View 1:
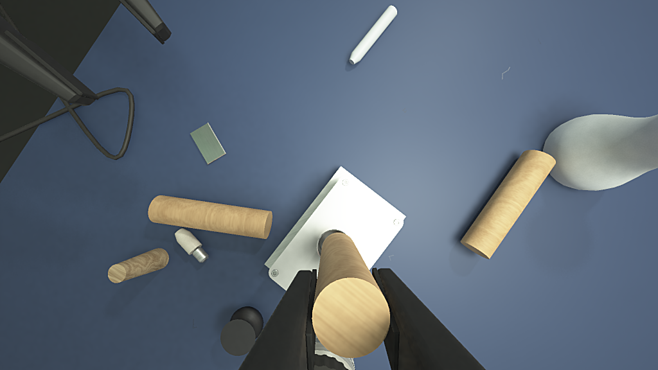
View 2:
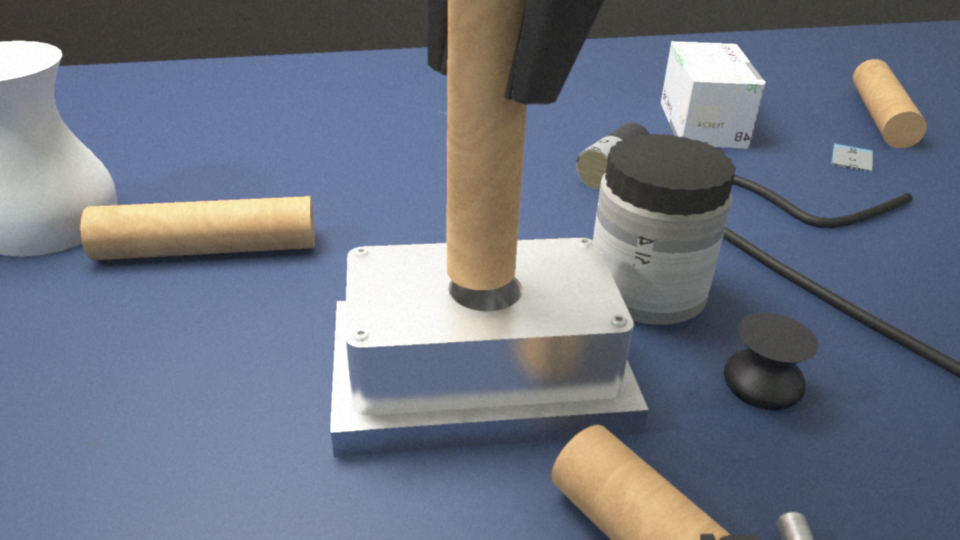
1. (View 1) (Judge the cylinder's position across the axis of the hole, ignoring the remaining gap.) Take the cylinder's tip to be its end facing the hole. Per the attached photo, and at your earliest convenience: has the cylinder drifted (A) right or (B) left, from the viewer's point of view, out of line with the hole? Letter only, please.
A

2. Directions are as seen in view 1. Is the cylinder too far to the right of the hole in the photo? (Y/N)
Y

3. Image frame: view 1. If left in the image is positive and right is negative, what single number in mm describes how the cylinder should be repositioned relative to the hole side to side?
+3.2 mm
